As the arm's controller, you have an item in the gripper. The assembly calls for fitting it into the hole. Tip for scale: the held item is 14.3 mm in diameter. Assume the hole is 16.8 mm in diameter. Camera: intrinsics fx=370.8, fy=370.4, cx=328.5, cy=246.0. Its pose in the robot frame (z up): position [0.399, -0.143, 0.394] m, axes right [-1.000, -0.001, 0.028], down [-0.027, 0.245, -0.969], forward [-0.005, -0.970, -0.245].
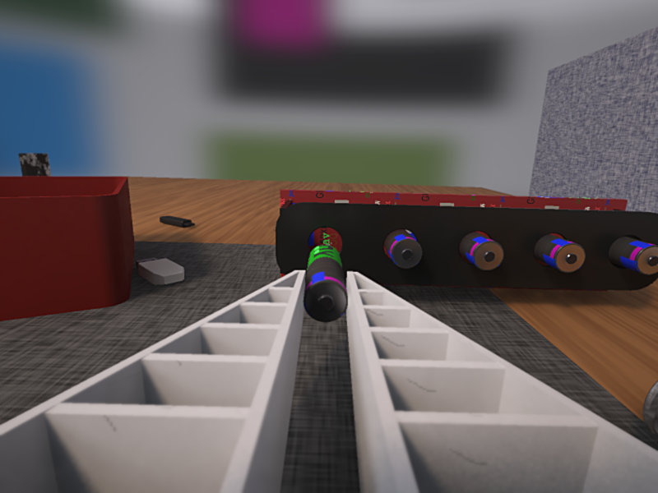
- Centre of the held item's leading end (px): (324,260)
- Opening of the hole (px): (325,243)
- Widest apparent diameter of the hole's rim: 34 px
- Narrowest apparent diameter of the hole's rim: 32 px
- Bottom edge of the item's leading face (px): (324,275)
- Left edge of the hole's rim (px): (308,243)
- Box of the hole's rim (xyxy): [308, 227, 342, 259]
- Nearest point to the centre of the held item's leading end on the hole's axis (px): (324,254)
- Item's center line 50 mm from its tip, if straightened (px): (322,304)
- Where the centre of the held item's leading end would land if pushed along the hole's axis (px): (325,248)
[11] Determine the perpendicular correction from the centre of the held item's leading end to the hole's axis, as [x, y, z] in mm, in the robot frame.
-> [0.0, 0.0, 2.6]
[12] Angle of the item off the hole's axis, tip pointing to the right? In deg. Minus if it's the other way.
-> -1
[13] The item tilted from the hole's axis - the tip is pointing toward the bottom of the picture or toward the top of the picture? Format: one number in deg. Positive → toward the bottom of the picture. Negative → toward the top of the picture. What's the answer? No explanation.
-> 1
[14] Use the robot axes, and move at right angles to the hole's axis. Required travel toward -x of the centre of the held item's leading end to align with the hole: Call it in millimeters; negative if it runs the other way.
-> 0
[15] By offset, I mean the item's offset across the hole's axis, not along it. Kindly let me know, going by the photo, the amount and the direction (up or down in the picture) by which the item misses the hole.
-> Down, 3 mm
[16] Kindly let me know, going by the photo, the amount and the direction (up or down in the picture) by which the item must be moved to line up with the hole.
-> Up, 3 mm
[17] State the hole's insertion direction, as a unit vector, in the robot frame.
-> [0.00, -1.00, 0.00]
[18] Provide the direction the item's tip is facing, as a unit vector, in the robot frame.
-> [0.02, -1.00, -0.02]
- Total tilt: 2°
